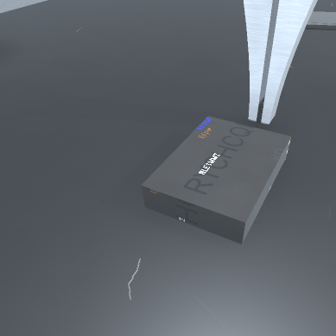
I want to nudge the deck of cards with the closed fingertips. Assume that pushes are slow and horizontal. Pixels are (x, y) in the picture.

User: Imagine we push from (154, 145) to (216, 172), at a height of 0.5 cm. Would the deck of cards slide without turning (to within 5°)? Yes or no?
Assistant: Yes
